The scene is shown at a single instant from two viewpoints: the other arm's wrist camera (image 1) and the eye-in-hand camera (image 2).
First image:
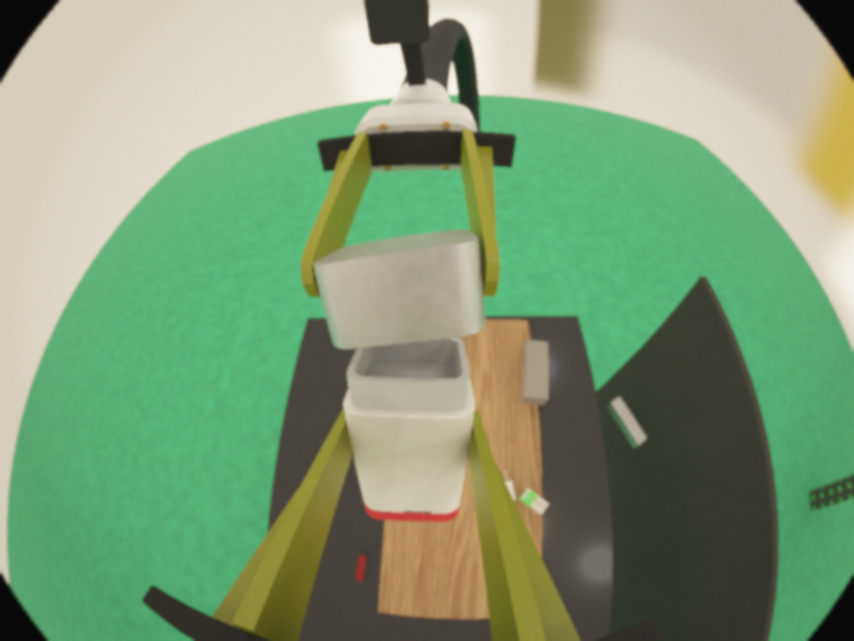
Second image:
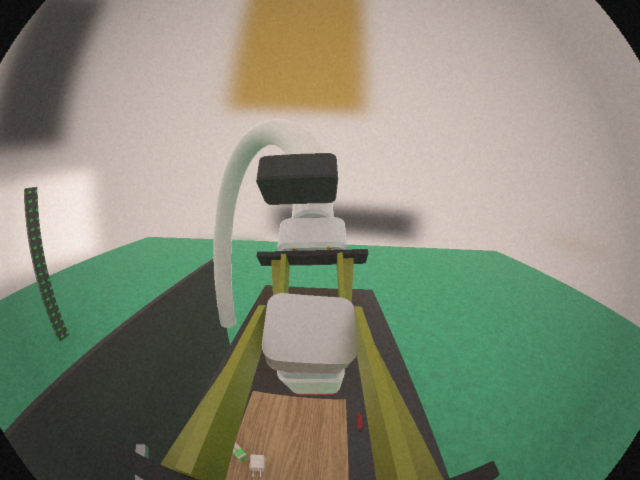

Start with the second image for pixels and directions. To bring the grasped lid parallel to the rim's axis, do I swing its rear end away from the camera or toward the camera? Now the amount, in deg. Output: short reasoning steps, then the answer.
Leading end at [307, 342]
20 mm back along its center line: [309, 331]
If it were straight, that would be at [304, 330]
The difference has a component of 2.0 px toward the camera
At about 1.64 px/mm, that's 2.0 / 1.64 = 1.2 mm
Its rear end leans asin(1.2 / 20) = 3° that way, so its leading end points away from the camera
=> Away, 3°

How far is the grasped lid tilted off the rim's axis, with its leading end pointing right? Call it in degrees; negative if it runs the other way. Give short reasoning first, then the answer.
Leading end at [307, 342]
20 mm back along its center line: [309, 331]
If it were straight, that would be at [304, 330]
The difference has a component of 5.2 px right
At about 1.82 px/mm, that's 5.2 / 1.82 = 2.9 mm
Its rear end leans asin(2.9 / 20) = 8° that way, so its leading end points left
=> -8

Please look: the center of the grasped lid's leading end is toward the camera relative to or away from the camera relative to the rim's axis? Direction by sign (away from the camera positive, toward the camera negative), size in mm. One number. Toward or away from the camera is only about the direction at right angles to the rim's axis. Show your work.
The second image: leading end at [307, 342], rim at [309, 352]
The first image: leading end at [410, 318], rim at [410, 356]
Let g be the gap along the axis, d the offset away from the second image's camera, and s the offset to the right in the second image
s ≈ 0.1 mm
In the second image it looks 6.4 mm out along the axis: 0.31 g + 0.95 d = 6.4
In the first image it looks 13.0 mm out along the axis: 0.86 g - 0.5 d - 0.08 s = 13.0
Solving: g = 16.0 mm, d = 1.5 mm
=> 1.5

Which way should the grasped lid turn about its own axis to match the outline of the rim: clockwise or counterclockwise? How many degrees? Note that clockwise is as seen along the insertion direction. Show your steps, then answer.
Across its leading end, its midline runs from [268, 339] to [345, 344]
Matched to the rim, that would run from [268, 339] to [345, 343]
So it's rolled about 1° clockwise
=> Counterclockwise, 1°
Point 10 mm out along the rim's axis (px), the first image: [409, 332]
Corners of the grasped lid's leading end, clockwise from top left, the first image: [357, 307], [474, 293], [489, 334], [326, 351]
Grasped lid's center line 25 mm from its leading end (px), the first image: [398, 247]
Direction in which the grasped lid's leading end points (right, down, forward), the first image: [0.14, 0.91, 0.39]
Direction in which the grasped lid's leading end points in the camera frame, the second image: [-0.12, 0.67, 0.73]
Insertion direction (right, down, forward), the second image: [0.03, 0.70, 0.72]
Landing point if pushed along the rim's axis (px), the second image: [309, 350]
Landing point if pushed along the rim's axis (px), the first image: [410, 358]
